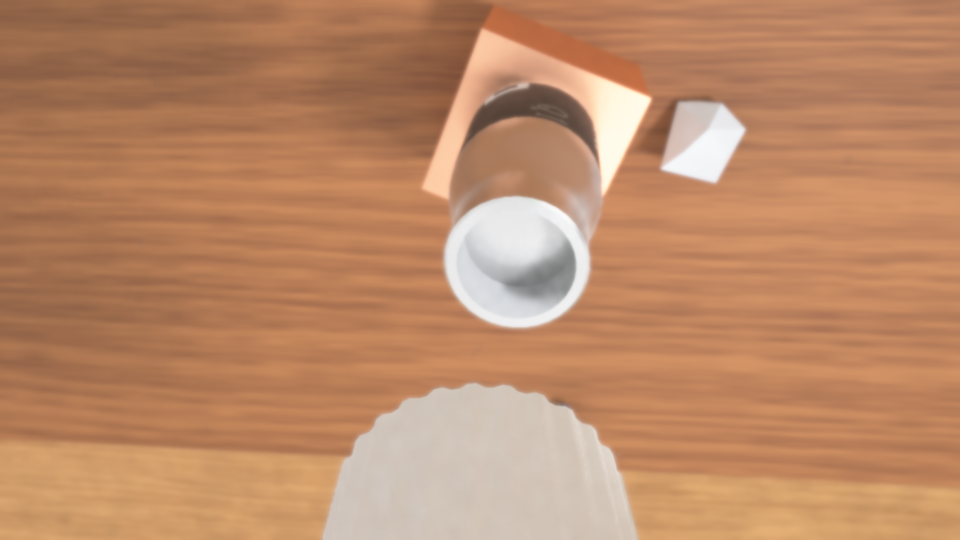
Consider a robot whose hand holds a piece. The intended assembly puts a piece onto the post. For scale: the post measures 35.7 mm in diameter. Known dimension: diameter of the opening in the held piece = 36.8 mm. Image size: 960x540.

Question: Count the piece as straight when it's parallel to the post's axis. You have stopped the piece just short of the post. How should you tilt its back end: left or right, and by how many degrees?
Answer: Left, 5.1°
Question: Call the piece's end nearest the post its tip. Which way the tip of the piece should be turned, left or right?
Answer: It should be turned to the right.
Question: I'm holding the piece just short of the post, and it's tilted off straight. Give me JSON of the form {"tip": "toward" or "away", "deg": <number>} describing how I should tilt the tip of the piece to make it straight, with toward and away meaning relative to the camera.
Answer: {"tip": "toward", "deg": 4.9}
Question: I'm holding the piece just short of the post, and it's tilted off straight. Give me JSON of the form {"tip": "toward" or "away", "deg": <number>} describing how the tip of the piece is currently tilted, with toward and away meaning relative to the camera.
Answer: {"tip": "away", "deg": 4.9}
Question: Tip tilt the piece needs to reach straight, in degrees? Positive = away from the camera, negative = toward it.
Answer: -4.9°
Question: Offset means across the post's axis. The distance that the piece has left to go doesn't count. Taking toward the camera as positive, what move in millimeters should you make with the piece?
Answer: -4.8 mm
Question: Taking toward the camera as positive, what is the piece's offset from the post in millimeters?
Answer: 4.8 mm
